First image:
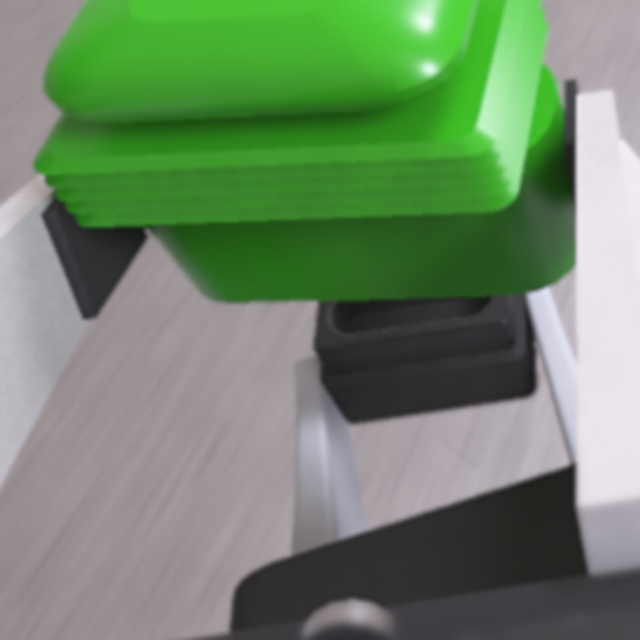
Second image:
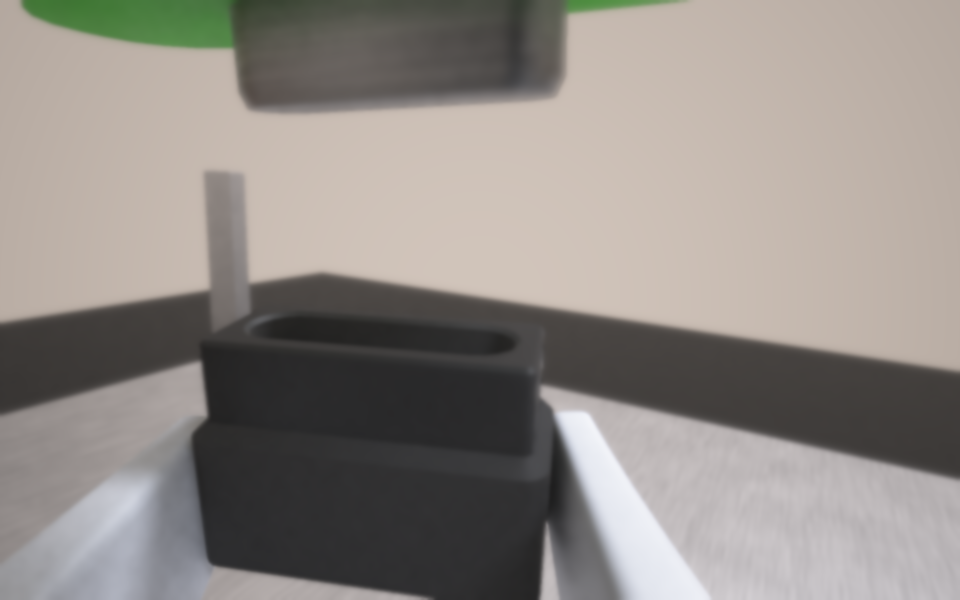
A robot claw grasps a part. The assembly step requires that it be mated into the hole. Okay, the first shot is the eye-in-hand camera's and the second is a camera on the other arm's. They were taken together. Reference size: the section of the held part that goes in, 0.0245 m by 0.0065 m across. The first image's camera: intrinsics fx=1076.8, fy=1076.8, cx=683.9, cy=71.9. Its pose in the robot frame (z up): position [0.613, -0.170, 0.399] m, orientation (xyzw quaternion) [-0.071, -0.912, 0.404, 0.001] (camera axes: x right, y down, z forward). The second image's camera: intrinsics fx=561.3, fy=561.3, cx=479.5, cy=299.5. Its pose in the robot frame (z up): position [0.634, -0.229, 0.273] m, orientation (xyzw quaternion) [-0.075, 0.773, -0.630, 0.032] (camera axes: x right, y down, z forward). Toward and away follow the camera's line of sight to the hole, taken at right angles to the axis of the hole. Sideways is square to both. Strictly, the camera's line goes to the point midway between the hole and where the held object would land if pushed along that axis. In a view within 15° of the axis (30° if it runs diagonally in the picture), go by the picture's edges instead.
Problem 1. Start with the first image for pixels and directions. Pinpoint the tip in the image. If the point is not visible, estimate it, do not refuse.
(403, 269)
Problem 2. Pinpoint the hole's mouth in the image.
(411, 302)
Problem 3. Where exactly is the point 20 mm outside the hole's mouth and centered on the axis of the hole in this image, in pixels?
(378, 230)
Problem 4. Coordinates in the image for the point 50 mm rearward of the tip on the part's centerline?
(268, 4)
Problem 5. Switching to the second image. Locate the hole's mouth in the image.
(381, 331)
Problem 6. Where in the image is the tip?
(393, 104)
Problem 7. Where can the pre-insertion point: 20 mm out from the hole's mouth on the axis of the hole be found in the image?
(375, 107)
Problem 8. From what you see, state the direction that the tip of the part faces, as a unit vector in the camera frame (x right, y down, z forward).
[0.02, 0.97, 0.23]
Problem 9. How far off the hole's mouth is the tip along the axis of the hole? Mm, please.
19.9 mm
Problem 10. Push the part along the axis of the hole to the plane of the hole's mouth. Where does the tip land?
(397, 364)
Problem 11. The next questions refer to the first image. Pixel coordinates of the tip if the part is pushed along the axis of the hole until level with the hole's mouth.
(434, 340)
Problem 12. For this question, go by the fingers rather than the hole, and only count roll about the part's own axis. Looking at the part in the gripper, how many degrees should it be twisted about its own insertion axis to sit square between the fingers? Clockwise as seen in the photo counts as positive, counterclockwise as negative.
-10°
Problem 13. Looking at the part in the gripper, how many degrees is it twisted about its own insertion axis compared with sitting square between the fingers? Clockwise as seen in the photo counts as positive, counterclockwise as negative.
10°
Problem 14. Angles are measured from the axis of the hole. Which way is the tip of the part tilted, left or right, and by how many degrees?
Right, 2 degrees
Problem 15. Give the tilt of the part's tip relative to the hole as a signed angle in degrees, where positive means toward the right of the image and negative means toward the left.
+2°
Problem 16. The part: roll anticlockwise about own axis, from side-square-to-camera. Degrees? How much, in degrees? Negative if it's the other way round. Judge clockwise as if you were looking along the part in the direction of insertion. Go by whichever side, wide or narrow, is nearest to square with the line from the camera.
-33
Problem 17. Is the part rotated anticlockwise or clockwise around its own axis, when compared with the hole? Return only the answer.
Clockwise
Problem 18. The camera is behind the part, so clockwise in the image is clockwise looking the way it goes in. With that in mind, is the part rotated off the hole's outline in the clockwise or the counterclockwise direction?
It's rotated off in the clockwise direction.
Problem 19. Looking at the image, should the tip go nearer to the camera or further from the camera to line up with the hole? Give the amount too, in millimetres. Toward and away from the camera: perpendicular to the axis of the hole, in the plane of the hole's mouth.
Further, 8.3 mm
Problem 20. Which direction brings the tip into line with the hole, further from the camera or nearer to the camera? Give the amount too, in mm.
Further, 8.3 mm
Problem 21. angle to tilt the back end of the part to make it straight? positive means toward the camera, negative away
+3°
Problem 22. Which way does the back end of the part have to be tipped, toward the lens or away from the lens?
Toward the lens
